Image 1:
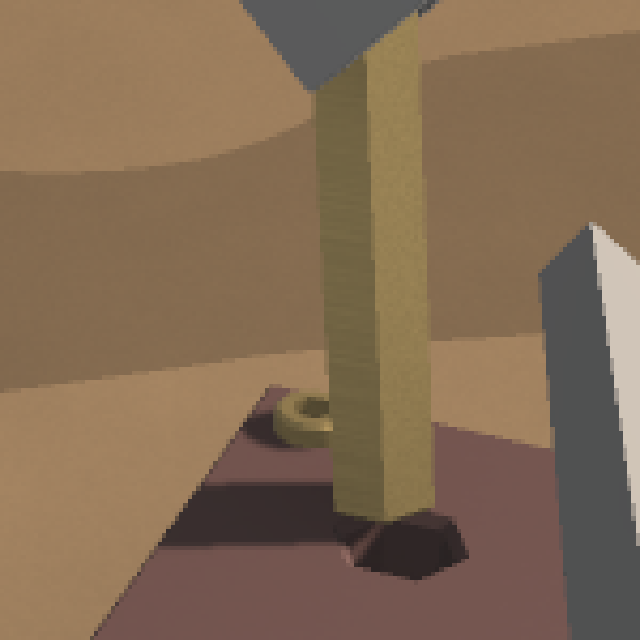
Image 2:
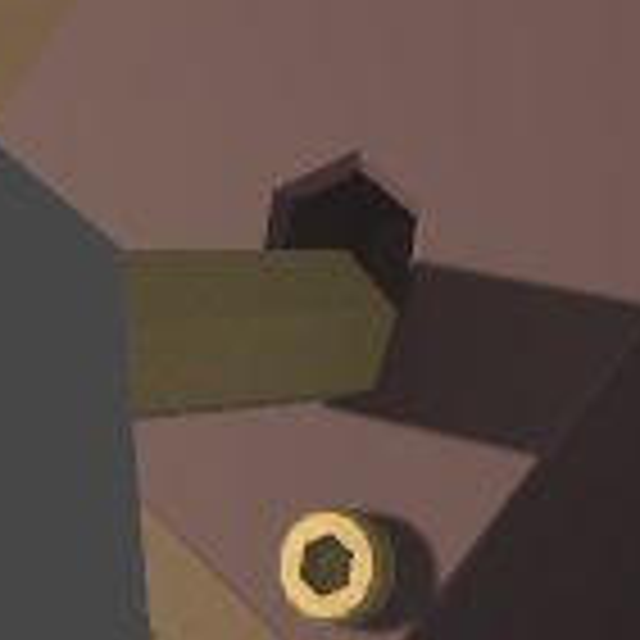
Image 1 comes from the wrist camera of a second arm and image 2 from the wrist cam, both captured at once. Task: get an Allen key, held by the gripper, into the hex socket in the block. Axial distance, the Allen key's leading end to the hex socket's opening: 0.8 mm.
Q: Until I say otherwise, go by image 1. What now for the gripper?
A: Swing the Allen key's back end 8° right and 6° to the near side, pivoting on its leading end. Twist it 11° counterclockwise, as seen from its back end. Shift the Allen key 0.2 cm right and 0.4 cm to the near side. Then guide it straight in.
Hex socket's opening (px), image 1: [400, 540]
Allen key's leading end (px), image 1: [383, 501]
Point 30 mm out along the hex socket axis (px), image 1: [438, 186]
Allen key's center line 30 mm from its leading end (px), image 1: [367, 131]
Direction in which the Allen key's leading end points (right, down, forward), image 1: [0.03, 0.90, 0.43]
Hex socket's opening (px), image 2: [340, 249]
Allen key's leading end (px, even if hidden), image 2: [326, 326]
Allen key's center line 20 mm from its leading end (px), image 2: [157, 335]
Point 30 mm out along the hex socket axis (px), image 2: [38, 155]
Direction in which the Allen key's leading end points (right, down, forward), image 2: [0.51, 0.06, 0.86]
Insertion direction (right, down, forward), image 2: [0.57, 0.20, 0.80]
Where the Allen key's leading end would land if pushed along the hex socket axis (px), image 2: [333, 328]
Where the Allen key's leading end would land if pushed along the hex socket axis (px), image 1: [383, 510]
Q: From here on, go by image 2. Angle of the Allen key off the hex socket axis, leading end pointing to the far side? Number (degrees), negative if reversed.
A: 6
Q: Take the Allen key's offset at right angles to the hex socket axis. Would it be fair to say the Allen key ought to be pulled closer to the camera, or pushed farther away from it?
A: pushed
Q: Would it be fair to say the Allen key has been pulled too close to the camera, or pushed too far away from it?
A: pulled
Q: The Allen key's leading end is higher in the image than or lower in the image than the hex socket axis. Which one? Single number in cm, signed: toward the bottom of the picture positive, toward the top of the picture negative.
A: 0.4
